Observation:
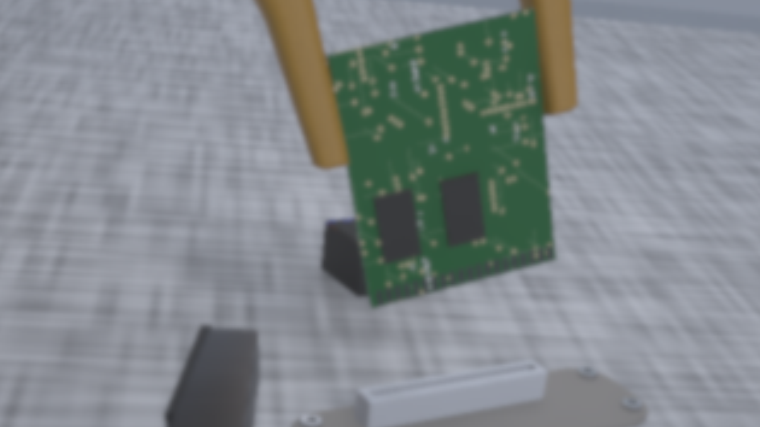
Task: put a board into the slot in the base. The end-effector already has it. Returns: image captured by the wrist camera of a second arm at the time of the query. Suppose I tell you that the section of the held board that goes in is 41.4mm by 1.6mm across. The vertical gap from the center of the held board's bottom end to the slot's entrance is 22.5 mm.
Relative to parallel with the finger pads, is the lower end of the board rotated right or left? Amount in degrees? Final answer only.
0°
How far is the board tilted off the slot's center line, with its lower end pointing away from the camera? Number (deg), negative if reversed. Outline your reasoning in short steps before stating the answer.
If it were straight, the board would be seen about 68° from end-on
It's seen about 61° from end-on
Its rear end leans 68 - 61 = 7° towards the camera, so its lower end points away from the camera
=> +7
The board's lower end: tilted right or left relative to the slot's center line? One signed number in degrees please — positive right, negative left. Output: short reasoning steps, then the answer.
Lower end at (464, 283)
50 mm back along its center line: (435, 55)
If it were straight, that would be at (496, 47)
The difference has a component of 59.1 px left
At about 5.16 px/mm, that's 59.1 / 5.16 = 11.5 mm
Its rear end leans asin(11.5 / 50) = 13° that way, so its lower end points right
=> +13
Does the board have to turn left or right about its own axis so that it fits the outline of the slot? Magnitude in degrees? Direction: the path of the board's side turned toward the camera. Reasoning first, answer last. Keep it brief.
Across its lower end, its midline runs from (372, 307) to (553, 259)
Matched to the slot, that would run from (381, 317) to (543, 250)
So it's rolled about 14° left
=> Right, 14°
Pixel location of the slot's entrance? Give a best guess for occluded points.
(455, 379)
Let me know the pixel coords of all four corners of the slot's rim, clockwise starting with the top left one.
(367, 390), (530, 363), (537, 368), (374, 396)
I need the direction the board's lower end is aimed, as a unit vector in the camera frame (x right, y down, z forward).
[0.13, 0.85, 0.52]
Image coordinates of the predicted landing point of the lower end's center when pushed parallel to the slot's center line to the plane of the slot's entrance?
(451, 377)
